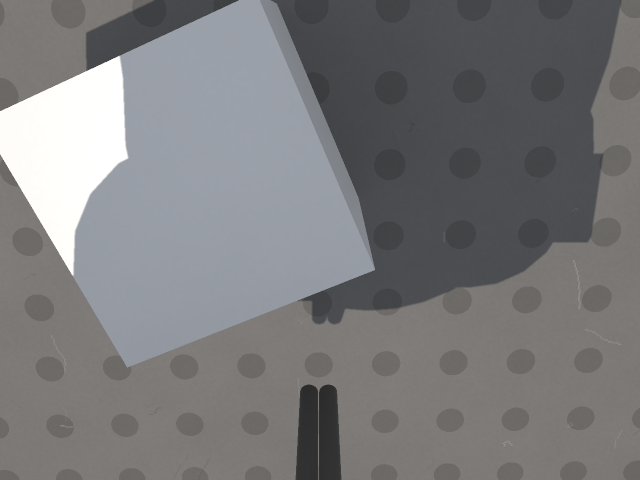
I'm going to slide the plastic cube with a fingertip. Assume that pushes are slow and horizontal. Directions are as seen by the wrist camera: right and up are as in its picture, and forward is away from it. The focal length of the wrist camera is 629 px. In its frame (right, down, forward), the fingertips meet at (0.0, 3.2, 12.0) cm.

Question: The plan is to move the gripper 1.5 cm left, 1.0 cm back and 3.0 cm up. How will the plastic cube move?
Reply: It slides along with almost no turn.
